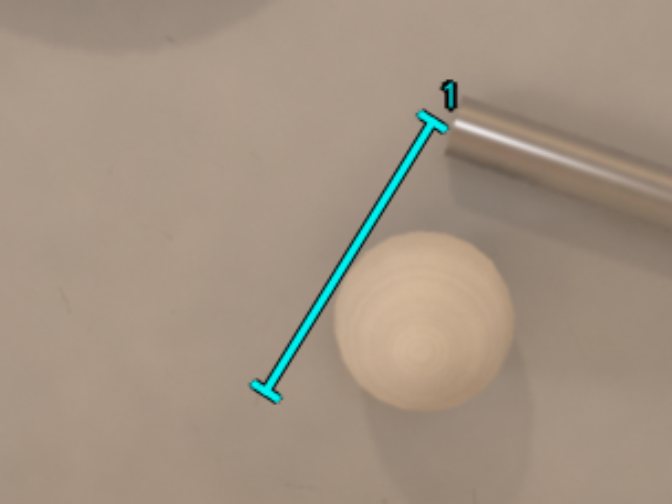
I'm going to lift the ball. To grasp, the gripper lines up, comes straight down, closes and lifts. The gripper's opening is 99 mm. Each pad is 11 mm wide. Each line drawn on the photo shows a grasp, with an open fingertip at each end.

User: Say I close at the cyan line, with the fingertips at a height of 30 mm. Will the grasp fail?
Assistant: Yes.
